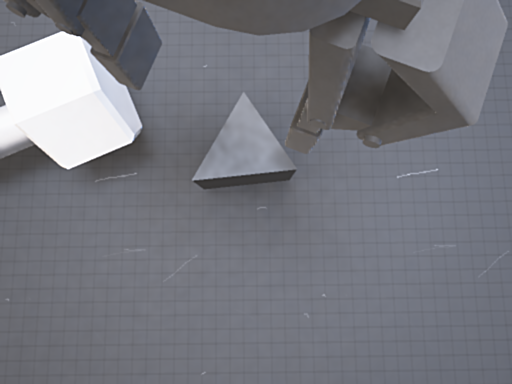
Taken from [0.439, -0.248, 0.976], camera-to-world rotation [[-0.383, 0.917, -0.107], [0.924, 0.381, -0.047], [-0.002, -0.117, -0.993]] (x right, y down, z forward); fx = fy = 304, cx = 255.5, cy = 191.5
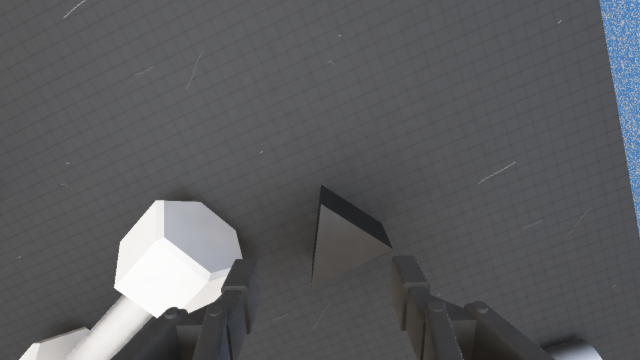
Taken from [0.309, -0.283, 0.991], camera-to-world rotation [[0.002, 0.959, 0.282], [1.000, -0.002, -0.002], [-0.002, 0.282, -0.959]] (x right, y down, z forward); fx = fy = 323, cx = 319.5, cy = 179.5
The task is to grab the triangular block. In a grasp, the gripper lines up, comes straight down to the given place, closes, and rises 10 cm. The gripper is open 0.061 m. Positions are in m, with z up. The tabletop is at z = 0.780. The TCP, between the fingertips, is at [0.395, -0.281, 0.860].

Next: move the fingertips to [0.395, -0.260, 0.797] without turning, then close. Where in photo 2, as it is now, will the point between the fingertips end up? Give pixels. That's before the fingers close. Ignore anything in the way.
[355, 223]

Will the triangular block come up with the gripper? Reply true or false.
true
